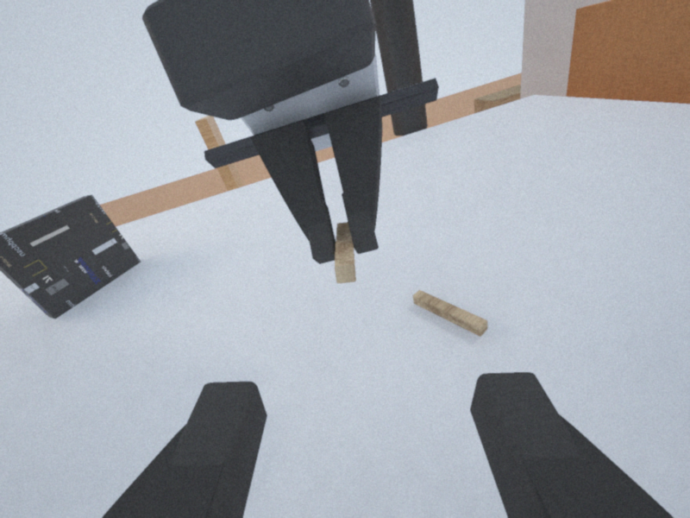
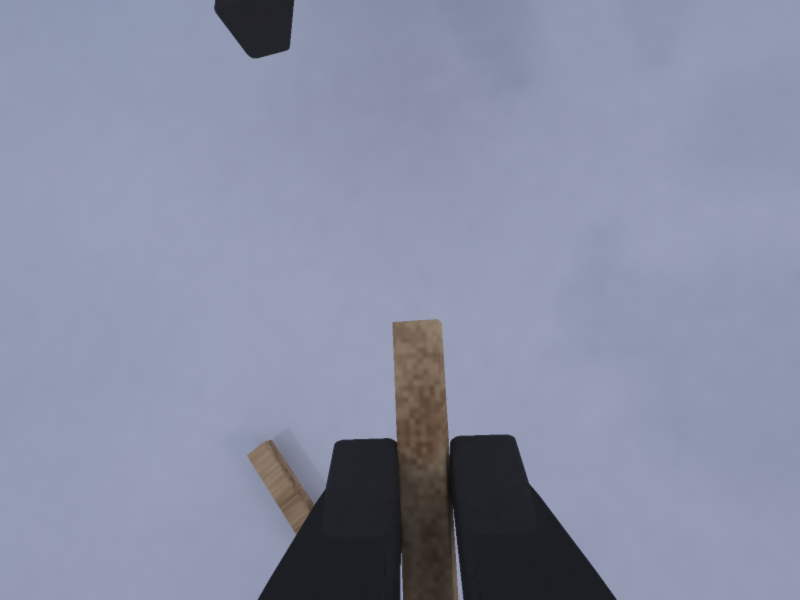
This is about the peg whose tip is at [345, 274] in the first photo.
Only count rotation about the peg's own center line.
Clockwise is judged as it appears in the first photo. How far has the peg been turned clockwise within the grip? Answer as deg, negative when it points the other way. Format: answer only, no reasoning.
9

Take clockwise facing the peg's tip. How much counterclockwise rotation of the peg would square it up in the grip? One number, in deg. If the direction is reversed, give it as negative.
9
